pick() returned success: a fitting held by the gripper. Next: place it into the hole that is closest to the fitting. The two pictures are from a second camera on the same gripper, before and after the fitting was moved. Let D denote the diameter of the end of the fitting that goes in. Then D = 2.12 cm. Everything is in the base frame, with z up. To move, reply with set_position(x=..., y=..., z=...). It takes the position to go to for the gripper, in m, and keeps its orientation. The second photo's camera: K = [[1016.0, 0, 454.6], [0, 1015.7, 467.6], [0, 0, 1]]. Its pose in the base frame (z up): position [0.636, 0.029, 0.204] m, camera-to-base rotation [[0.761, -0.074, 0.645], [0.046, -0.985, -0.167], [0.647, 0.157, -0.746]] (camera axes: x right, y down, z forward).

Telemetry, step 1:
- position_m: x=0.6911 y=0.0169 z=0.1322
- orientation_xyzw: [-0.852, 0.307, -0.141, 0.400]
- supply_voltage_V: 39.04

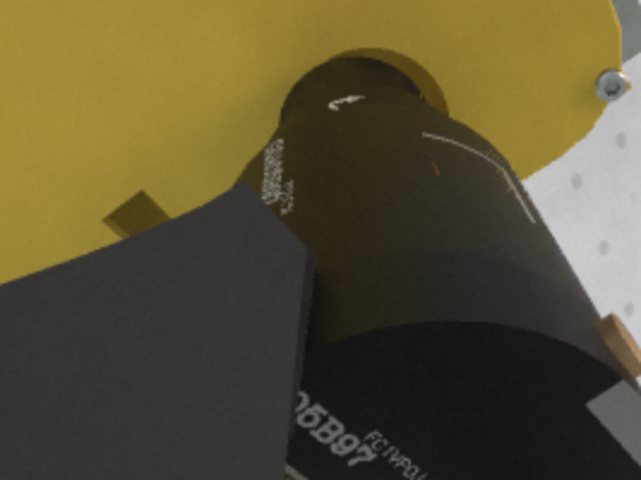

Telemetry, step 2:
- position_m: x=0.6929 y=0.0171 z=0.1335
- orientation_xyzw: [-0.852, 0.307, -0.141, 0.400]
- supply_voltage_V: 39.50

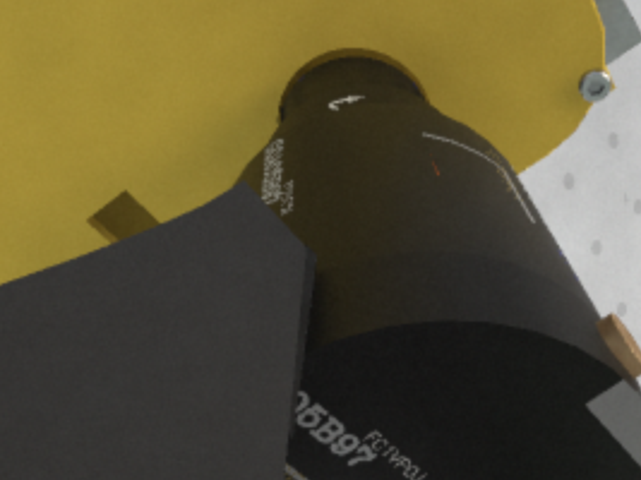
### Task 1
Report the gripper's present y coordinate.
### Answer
0.0171

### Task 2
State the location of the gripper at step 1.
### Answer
x=0.6911 y=0.0169 z=0.1322
